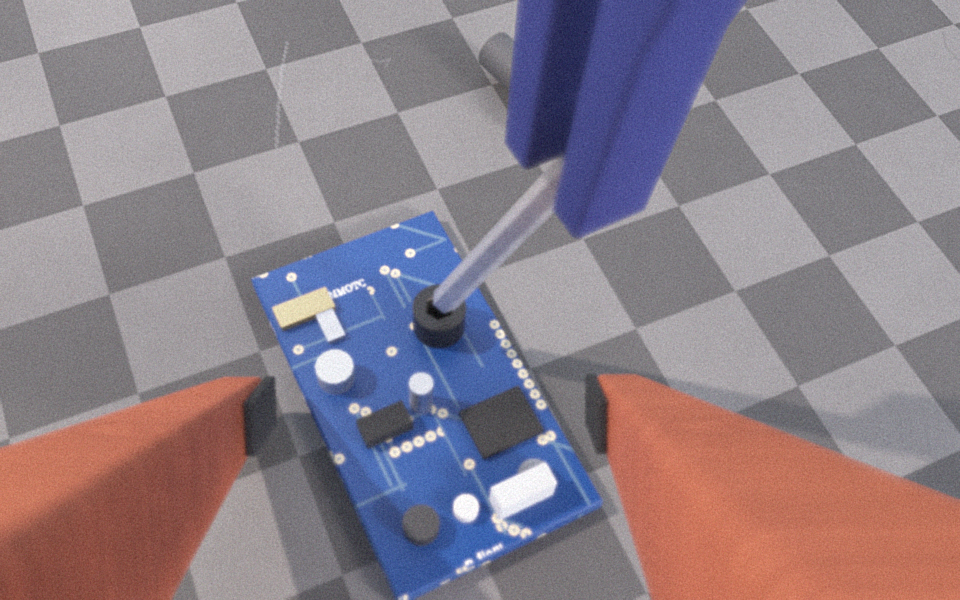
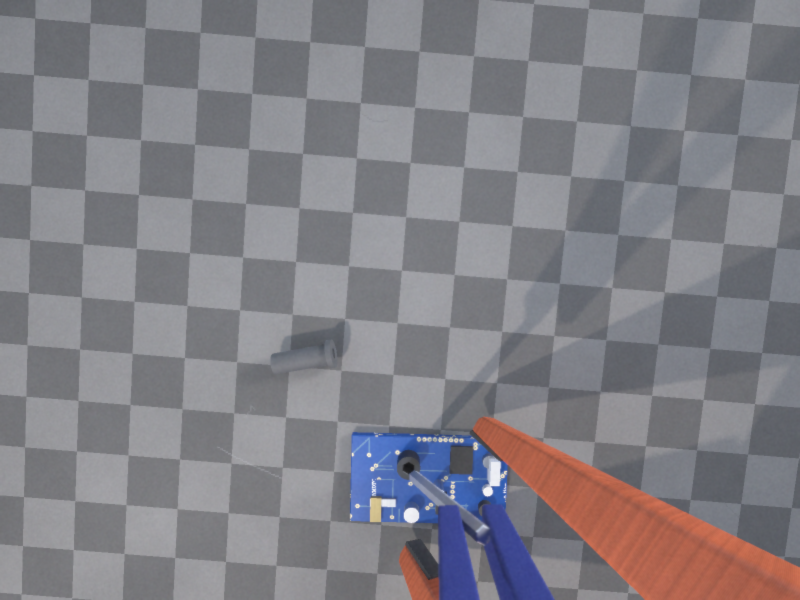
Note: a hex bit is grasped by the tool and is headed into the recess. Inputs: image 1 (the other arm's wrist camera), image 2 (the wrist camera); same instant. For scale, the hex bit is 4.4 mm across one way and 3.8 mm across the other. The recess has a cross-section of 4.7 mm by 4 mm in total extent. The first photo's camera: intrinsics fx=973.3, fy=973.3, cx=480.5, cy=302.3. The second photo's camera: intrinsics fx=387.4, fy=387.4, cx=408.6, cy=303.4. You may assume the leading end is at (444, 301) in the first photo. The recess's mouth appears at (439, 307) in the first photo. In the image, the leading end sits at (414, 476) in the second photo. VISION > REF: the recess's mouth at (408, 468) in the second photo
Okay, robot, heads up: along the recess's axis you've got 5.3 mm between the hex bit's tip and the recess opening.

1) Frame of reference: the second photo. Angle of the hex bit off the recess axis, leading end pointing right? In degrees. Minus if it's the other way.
-16
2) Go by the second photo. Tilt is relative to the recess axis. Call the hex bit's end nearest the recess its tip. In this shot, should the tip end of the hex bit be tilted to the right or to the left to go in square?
It should be tilted to the right.
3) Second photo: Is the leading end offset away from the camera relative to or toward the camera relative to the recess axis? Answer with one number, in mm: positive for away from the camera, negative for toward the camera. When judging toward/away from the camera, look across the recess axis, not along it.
0
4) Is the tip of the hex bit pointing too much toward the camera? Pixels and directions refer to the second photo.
No
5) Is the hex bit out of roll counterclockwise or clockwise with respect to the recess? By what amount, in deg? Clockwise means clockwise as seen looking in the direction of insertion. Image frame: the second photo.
2° counterclockwise
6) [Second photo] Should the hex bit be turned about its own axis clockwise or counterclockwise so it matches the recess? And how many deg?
2° clockwise
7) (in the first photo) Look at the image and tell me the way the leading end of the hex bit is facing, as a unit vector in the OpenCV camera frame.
[-0.38, 0.36, 0.85]
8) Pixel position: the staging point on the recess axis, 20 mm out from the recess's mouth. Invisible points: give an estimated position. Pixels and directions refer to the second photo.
(408, 498)
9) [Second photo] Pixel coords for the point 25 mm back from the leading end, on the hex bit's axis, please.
(438, 496)
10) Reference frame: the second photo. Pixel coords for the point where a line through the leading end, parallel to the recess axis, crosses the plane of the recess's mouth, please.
(414, 469)
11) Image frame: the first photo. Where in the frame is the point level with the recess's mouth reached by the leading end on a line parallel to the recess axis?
(443, 317)
